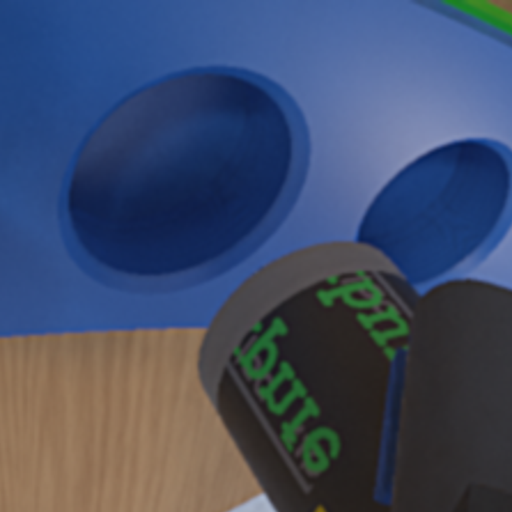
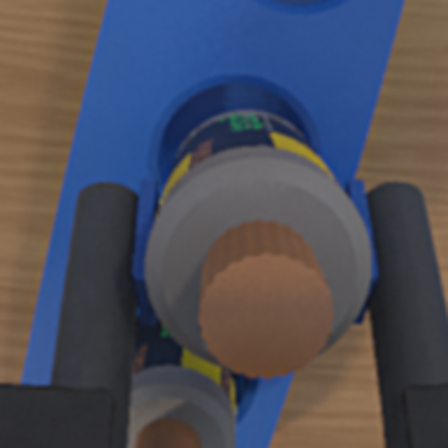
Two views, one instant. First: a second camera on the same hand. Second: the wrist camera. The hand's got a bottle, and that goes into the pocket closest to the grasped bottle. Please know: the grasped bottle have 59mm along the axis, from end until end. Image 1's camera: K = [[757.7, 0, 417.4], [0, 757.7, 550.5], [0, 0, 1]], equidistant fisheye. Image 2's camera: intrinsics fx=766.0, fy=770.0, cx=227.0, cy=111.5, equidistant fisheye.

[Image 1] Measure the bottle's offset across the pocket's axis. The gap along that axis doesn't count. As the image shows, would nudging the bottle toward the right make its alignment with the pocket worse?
Yes

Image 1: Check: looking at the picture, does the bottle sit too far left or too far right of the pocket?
Too far right

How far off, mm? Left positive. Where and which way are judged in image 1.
-0.8 mm

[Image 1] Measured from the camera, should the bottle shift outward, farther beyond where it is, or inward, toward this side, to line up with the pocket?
Inward
